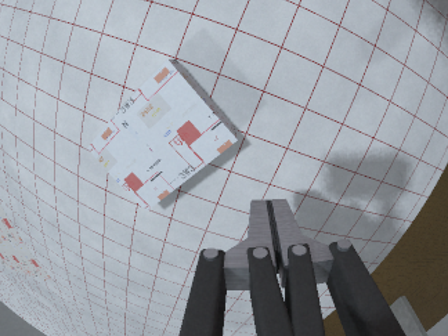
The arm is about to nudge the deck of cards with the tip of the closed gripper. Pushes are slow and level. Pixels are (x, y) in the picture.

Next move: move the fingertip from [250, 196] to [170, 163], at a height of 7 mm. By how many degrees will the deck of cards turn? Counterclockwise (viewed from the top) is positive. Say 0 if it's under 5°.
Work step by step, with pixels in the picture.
In the picture, it goes mostly left.
The center of mass is at [157, 140].
The push's line passes below the center of mass.
Pushing left, below the center of mass, turns it clockwise.
Answer: -19
